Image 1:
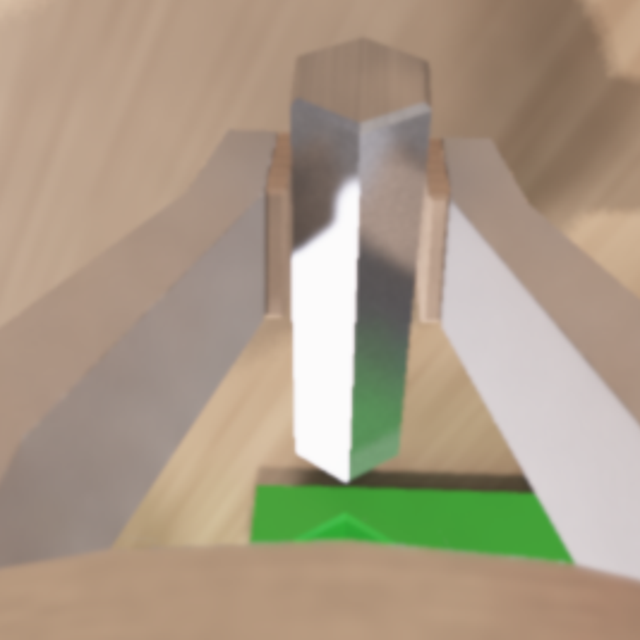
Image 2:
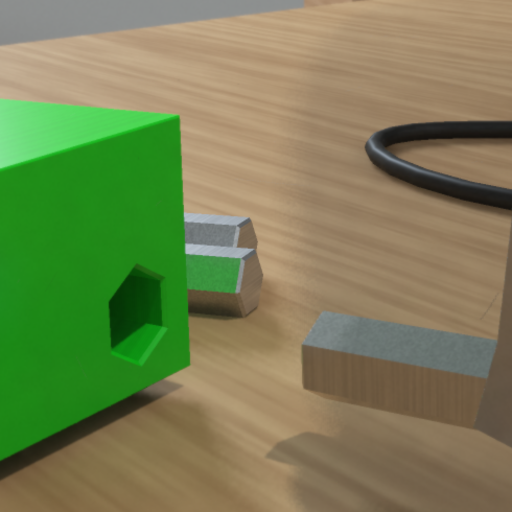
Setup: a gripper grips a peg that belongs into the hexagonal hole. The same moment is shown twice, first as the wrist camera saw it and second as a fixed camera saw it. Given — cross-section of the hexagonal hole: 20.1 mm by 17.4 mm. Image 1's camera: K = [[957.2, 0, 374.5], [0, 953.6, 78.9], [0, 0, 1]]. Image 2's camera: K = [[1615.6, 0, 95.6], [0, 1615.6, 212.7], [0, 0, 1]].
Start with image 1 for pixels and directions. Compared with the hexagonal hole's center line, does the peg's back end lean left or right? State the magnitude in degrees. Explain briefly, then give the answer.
Leading end at (348, 430)
50 mm back along its center line: (357, 190)
If it were straight, that would be at (358, 189)
The difference has a component of 0.2 px left
At about 8.42 px/mm, that's 0.2 / 8.42 = 0.0 mm
Its back end leans asin(0.0 / 50) = 0° that way
Answer: 0°
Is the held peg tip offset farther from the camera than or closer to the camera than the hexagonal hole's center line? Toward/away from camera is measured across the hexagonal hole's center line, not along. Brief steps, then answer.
Image 1: leading end at (348, 430), hexagonal hole at (343, 572)
Image 2: leading end at (320, 354), hexagonal hole at (139, 315)
Let g be the gap along the axis, d the offset away from image 1's camera, and s the offset to the right in image 1
s ≈ 0.0 mm
In image 1 it looks 19.1 mm out along the axis: 0.43 g + 0.9 d = 19.1
In image 2 it looks 34.6 mm out along the axis: 0.81 g + 0.22 d - 0.55 s = 34.6
Solving: g = 42.5 mm, d = 0.9 mm
Answer: Farther
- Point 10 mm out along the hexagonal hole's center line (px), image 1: (344, 544)
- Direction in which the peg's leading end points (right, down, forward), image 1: [-0.04, 0.79, 0.61]
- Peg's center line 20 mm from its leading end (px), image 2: (417, 372)
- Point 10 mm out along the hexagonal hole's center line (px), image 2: (179, 322)
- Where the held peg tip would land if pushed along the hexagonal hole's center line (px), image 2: (139, 319)
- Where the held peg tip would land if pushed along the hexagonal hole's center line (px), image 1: (343, 567)
